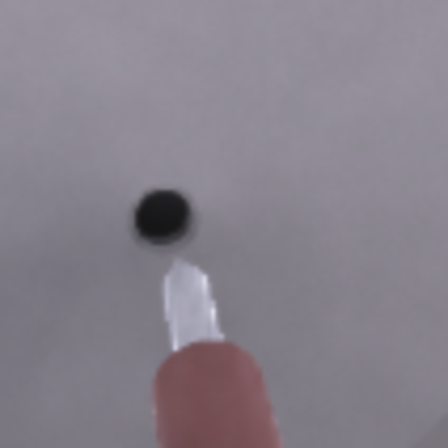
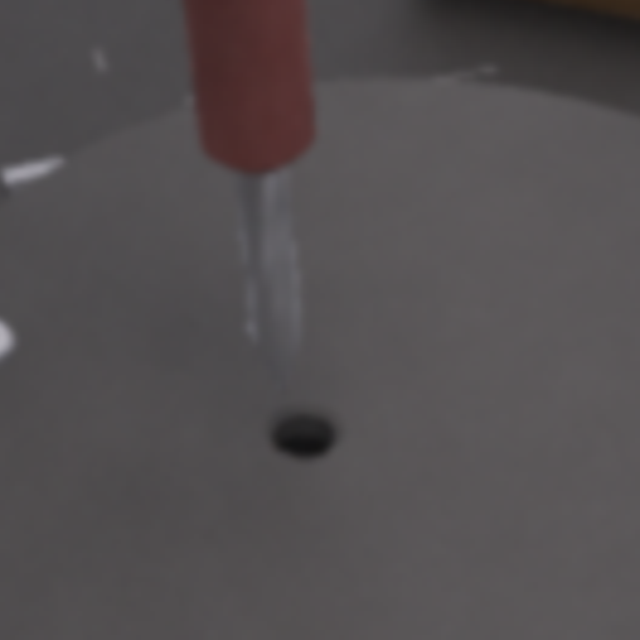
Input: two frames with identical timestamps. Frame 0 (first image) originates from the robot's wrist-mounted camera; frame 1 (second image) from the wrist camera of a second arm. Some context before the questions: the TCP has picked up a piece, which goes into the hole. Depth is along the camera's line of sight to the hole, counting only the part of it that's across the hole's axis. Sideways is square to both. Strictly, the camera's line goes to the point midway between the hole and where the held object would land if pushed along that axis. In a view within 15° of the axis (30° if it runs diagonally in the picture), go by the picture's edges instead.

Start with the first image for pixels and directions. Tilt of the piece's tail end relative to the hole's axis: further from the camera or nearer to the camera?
further

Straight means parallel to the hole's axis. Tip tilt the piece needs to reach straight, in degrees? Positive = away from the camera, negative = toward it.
+3°

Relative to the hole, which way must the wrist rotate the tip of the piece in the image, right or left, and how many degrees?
Left, 4 degrees

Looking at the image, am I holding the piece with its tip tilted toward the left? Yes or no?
No

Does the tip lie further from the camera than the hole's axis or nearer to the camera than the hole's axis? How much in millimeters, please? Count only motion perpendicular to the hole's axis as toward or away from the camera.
further, 2.3 mm

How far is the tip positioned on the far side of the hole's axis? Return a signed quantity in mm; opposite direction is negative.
2.3

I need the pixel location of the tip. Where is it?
(179, 260)

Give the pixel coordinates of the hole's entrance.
(164, 219)

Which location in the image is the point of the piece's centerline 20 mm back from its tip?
(200, 358)

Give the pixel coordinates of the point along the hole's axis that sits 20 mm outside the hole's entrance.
(193, 291)

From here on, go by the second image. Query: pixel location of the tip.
(282, 391)

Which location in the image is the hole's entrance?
(305, 430)

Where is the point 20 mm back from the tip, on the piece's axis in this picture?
(263, 199)

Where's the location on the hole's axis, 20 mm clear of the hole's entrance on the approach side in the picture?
(309, 250)

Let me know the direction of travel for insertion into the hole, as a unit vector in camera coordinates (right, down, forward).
[0.00, 0.78, 0.62]

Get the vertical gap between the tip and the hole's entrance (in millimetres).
5.6 mm

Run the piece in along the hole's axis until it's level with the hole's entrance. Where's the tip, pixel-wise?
(281, 439)

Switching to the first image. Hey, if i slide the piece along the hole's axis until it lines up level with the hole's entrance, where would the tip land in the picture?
(171, 241)

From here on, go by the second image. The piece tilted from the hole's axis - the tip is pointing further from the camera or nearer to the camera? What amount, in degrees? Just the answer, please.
nearer, 2°
